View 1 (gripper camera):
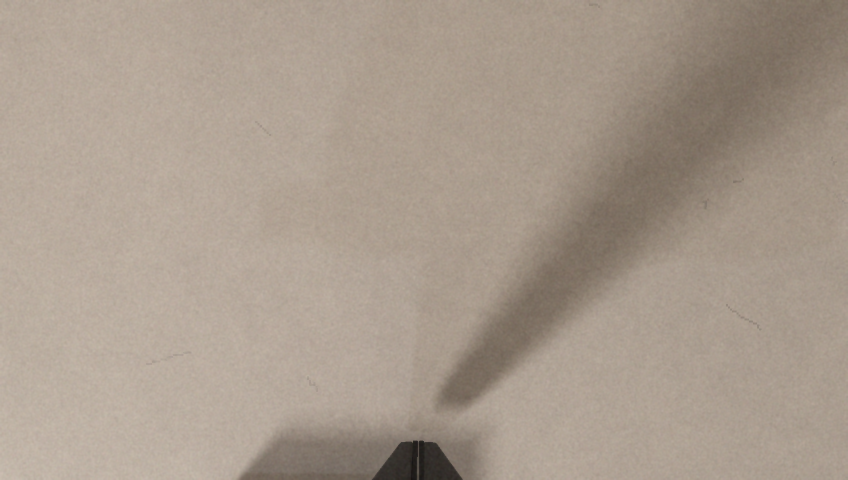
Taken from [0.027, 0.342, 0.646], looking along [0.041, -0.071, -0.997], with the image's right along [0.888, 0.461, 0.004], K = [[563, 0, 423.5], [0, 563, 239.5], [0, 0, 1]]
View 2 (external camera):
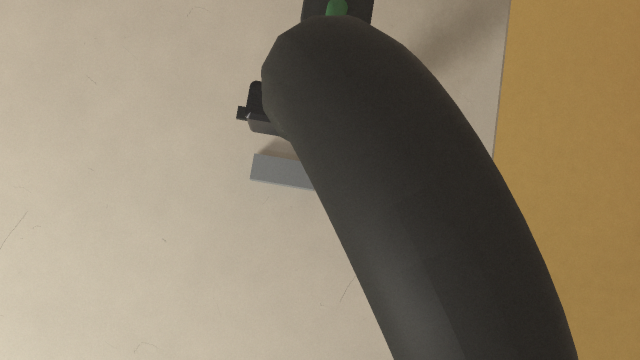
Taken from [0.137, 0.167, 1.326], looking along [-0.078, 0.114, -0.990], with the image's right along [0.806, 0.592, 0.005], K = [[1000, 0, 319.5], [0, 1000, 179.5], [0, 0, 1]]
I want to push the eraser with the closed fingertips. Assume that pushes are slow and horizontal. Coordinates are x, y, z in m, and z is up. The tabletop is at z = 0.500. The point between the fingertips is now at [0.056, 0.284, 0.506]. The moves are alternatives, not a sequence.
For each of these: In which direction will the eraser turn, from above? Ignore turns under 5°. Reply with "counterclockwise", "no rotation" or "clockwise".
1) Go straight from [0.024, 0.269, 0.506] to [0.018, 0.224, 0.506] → counterclockwise
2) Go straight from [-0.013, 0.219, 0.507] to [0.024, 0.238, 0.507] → no rotation
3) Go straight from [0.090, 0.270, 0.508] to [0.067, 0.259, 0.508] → no rotation
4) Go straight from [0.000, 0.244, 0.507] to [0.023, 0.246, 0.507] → no rotation
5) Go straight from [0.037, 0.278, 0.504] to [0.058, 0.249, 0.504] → clockwise
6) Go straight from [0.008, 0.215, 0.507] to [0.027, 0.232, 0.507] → no rotation
